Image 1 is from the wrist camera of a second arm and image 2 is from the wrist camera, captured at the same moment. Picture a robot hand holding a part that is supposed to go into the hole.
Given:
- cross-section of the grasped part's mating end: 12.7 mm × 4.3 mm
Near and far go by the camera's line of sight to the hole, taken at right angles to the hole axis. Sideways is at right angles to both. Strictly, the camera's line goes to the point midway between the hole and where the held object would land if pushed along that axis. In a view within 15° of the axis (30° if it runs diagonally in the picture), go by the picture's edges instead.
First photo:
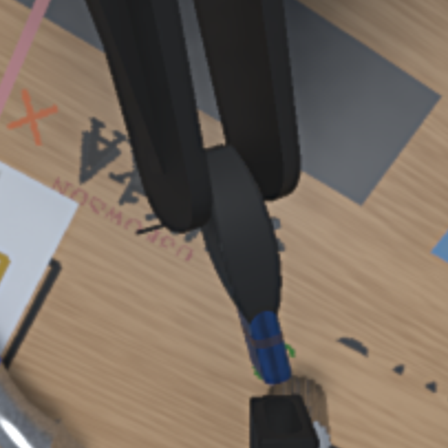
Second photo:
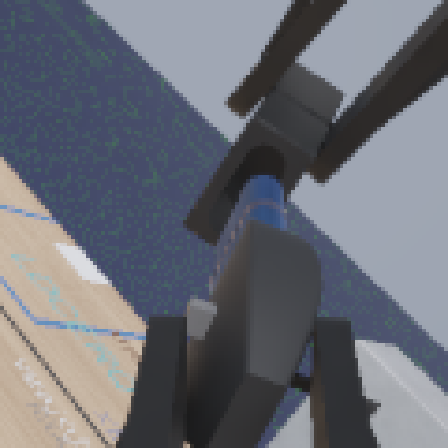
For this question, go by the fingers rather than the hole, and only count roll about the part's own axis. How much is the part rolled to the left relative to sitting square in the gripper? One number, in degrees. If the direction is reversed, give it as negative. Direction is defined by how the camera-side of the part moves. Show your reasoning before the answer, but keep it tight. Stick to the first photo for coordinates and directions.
Across its tip, its midline runs from (258, 373) to (284, 365)
Square in the fingers, that would run from (260, 375) to (282, 363)
So it's rolled about 23° to the left
Final answer: +23
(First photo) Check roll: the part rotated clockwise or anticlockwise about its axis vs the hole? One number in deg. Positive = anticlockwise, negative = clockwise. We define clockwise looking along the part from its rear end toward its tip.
+7
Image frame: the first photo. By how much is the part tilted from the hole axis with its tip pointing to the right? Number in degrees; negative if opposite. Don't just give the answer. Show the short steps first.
Tip at (271, 369)
30 mm back along its center line: (218, 167)
If it were straight, that would be at (271, 160)
The difference has a component of 53.1 px to the left
At about 7.4 px/mm, that's 53.1 / 7.4 = 7.2 mm
Its rear end leans asin(7.2 / 30) = 14° that way, so its tip points to the right
Final answer: +14
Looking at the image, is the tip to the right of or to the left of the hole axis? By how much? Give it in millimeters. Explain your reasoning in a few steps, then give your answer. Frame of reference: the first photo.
Tip at (271, 369), hole at (282, 415)
Gap along the axis ≈ 7.6 mm
Pushed straight in, it lands at (271, 418)
Its miss has a component of 10.4 px to the left
Scale that way ≈ 6.71 px/mm
Offset = 10.4 / 6.71 = 1.5 mm
Final answer: Left, 1.5 mm
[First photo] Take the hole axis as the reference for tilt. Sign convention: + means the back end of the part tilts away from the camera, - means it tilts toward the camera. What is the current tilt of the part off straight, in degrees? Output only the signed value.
-2
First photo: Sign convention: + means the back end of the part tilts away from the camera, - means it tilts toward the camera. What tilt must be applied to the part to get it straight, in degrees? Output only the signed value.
+2
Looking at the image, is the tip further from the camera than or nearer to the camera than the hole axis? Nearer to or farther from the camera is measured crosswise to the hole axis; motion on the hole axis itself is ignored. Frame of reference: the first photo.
Nearer
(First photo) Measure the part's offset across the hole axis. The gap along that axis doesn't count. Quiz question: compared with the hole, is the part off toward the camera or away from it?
Toward it
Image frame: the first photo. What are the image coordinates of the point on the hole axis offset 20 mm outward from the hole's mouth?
(282, 285)
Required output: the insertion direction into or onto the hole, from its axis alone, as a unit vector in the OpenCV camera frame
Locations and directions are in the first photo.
[0.00, 0.97, 0.26]
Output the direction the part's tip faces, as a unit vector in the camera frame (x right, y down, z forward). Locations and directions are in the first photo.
[0.24, 0.93, 0.28]
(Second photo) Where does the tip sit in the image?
(248, 221)
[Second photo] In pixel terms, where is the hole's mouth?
(247, 192)
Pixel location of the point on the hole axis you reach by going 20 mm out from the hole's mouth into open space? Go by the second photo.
(202, 268)
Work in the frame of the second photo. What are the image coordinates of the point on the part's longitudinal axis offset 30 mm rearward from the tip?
(245, 402)
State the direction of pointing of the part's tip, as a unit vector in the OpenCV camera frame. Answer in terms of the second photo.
[0.03, -0.39, 0.92]
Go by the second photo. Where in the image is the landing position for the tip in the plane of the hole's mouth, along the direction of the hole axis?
(263, 194)
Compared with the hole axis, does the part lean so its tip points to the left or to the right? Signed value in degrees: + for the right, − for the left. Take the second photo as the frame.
-14
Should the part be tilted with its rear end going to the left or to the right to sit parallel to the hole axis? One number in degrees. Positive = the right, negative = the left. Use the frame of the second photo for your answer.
-14
